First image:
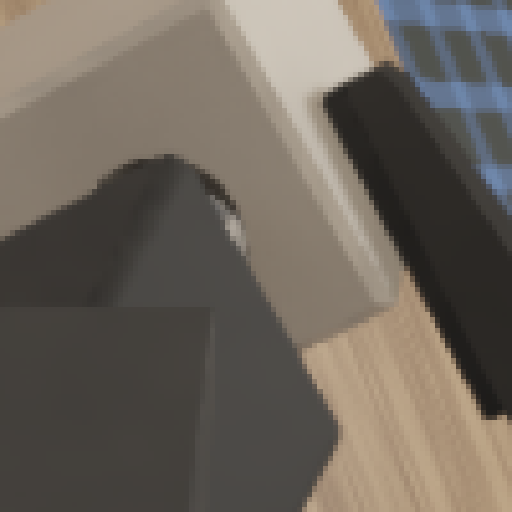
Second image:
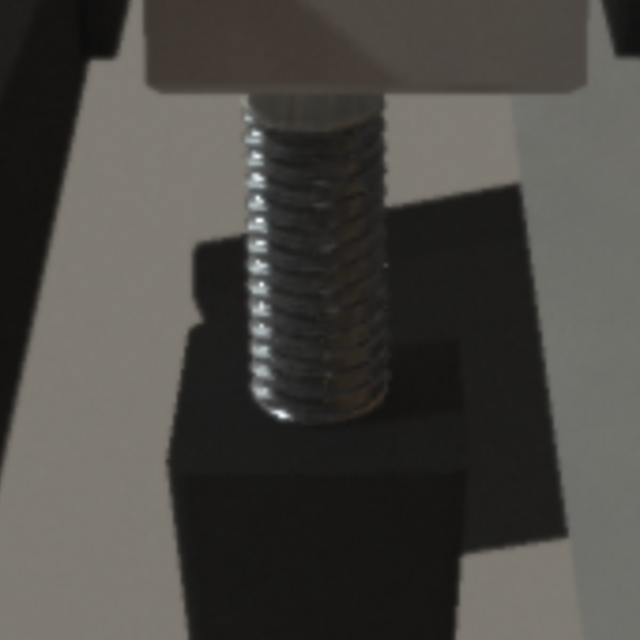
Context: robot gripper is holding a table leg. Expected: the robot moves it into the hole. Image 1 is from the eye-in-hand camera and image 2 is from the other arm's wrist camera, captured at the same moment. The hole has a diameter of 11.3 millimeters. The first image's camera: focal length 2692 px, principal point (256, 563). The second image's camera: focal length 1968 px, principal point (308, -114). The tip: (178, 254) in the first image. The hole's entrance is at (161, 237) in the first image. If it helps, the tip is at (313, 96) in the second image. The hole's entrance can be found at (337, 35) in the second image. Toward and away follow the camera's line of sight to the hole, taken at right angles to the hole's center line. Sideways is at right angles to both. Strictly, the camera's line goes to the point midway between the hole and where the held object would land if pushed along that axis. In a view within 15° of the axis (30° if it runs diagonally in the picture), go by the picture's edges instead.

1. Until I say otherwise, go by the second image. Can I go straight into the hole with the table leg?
Not yet. Shift the table leg 2 mm right and 1 mm farther from the camera. Then guide it straight in.
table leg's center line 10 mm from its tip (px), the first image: (153, 302)
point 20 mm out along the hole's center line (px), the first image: (115, 341)
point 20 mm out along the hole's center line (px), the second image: (339, 305)
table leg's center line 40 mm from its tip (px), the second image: (324, 601)
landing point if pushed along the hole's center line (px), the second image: (312, 39)
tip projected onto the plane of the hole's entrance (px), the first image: (187, 234)
